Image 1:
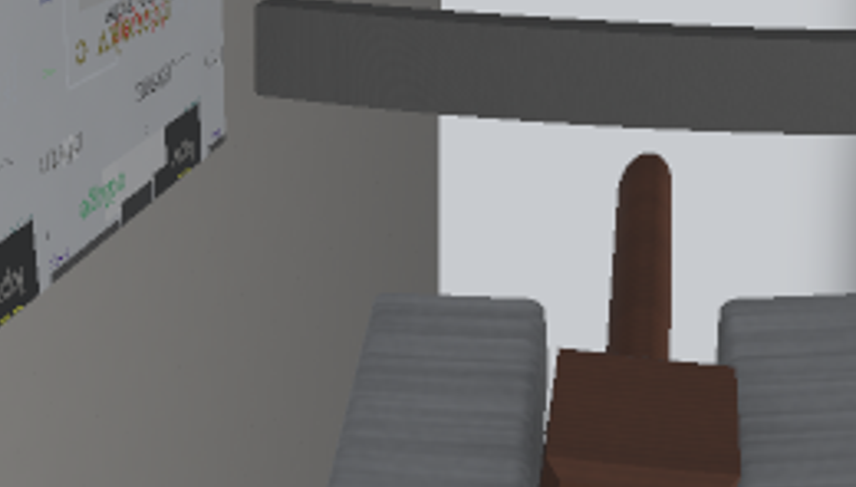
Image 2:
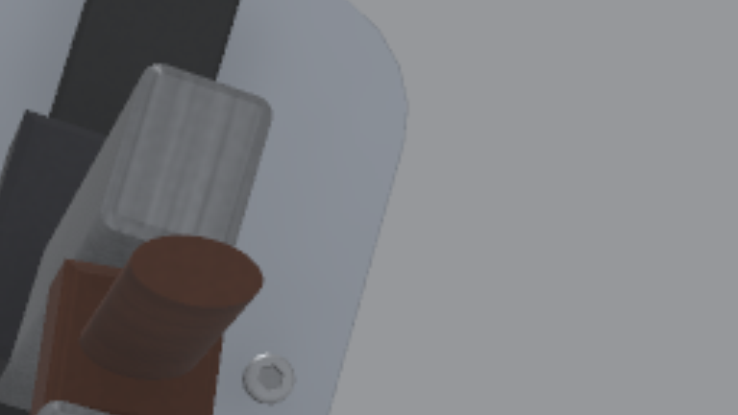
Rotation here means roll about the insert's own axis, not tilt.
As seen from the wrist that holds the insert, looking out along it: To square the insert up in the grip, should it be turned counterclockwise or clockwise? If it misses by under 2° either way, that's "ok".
counterclockwise
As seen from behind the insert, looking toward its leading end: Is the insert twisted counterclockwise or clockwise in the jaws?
clockwise
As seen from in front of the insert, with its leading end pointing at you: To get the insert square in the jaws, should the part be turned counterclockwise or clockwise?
clockwise
